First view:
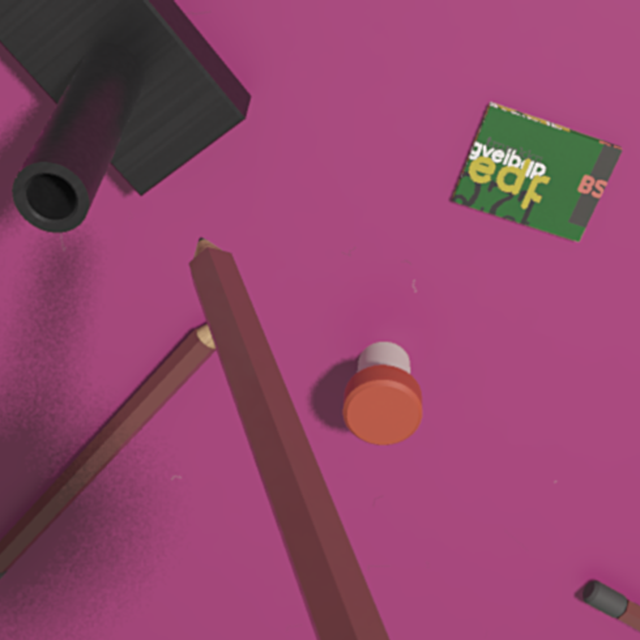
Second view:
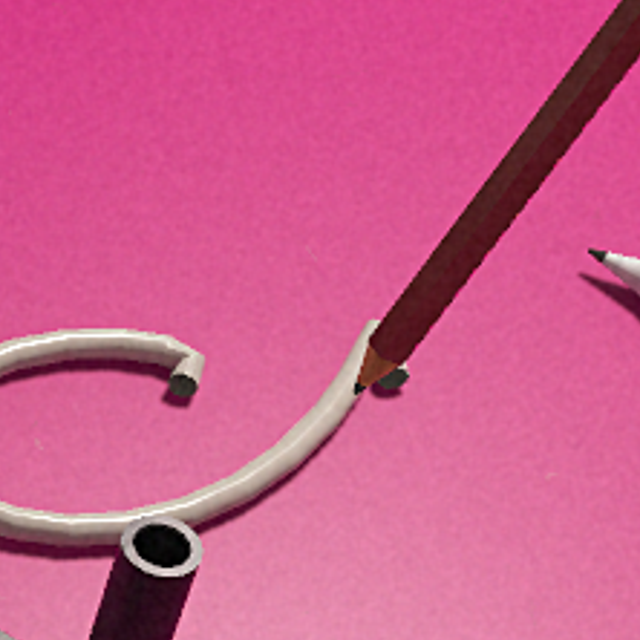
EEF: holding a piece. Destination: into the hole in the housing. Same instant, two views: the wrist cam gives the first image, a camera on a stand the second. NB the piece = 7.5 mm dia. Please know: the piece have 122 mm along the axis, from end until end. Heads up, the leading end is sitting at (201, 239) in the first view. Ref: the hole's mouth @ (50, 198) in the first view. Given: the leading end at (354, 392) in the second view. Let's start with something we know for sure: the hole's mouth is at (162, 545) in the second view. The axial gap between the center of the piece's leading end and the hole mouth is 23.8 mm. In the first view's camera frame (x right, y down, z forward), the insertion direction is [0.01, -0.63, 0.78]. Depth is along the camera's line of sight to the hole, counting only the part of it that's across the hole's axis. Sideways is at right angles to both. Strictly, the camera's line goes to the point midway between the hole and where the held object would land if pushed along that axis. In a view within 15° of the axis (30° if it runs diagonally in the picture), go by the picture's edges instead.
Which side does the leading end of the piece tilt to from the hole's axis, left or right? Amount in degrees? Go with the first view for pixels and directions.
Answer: 15 degrees left

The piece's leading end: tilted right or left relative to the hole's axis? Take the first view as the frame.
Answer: left

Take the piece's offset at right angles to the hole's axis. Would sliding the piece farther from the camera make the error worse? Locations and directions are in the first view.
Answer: No
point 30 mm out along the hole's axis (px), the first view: (7, 284)
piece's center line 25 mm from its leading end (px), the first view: (232, 321)
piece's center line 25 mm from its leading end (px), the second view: (443, 275)
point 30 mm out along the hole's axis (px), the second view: (206, 416)
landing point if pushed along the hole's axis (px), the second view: (314, 494)
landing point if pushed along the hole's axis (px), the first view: (219, 173)
